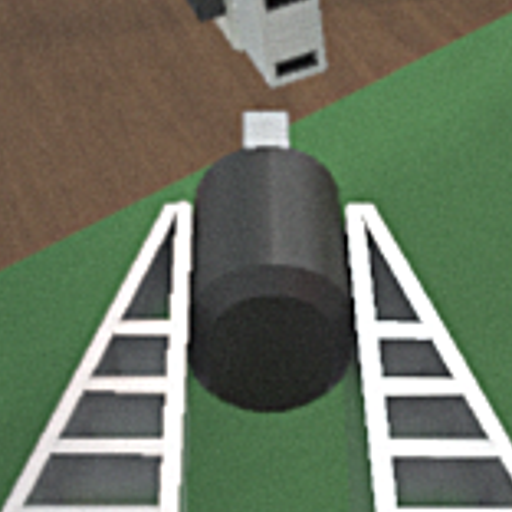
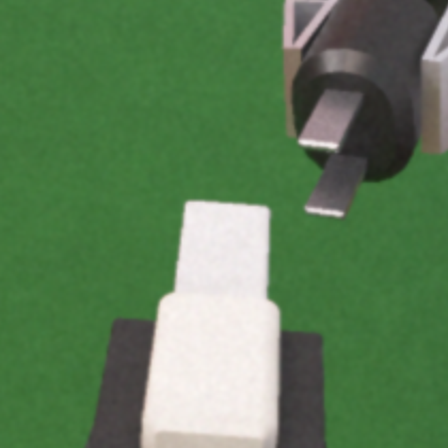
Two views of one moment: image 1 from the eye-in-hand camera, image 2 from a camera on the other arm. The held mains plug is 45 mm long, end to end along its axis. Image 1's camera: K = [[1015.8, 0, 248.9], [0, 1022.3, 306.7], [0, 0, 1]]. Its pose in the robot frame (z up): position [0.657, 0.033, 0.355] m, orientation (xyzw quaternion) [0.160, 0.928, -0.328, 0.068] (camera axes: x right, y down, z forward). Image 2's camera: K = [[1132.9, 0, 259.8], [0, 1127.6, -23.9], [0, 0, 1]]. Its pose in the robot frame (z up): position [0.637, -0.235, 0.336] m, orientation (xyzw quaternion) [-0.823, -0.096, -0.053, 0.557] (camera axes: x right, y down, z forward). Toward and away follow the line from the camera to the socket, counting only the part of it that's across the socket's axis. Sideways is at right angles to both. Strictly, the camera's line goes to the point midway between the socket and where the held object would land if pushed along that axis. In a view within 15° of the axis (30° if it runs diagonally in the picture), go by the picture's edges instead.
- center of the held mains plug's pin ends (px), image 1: (264, 149)
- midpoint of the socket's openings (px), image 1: (291, 31)
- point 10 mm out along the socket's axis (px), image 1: (312, 57)
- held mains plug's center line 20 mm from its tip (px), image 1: (266, 231)
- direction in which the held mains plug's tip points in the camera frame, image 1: [-0.01, -0.69, 0.72]
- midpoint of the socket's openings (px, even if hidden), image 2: (223, 258)
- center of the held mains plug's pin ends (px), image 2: (321, 182)
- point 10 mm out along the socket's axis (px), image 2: (227, 208)
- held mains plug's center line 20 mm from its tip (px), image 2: (355, 111)
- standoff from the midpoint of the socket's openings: 23.3 mm
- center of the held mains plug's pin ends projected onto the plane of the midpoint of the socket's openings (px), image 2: (324, 292)
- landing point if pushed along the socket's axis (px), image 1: (220, 80)
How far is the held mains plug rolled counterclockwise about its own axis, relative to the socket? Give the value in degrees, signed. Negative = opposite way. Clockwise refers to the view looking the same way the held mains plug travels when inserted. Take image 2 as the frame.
-10.5
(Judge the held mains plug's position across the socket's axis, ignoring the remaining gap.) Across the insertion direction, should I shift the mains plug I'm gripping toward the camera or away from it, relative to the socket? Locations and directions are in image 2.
I should shift it toward the camera.
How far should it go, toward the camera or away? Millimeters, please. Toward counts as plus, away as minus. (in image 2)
+5.6 mm
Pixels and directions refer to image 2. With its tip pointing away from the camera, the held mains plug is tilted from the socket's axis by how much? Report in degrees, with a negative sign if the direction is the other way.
-0.8
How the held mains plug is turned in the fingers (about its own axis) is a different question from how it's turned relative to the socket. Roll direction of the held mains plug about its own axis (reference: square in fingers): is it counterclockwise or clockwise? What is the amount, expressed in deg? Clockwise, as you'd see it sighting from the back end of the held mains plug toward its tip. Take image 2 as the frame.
0.0°
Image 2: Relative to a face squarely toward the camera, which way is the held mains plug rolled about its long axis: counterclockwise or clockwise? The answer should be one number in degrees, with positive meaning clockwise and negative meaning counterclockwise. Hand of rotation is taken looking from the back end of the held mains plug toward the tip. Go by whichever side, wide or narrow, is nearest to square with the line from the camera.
24.8
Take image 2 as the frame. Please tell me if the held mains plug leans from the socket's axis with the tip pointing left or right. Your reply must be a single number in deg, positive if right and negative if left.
-17.8
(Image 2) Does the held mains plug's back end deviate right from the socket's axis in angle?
yes
